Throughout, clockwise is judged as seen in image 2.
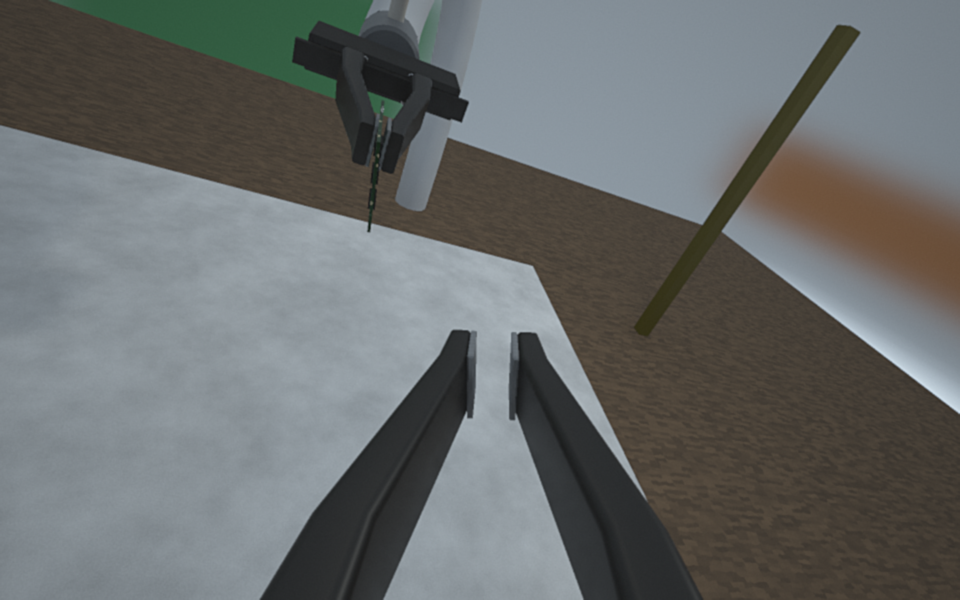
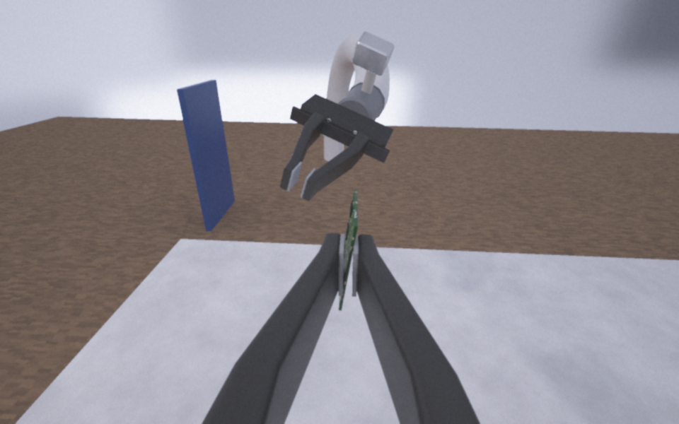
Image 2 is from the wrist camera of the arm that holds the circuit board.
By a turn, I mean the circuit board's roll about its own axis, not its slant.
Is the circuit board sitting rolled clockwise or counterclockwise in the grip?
Clockwise
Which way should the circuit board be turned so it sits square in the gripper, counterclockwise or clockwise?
Counterclockwise
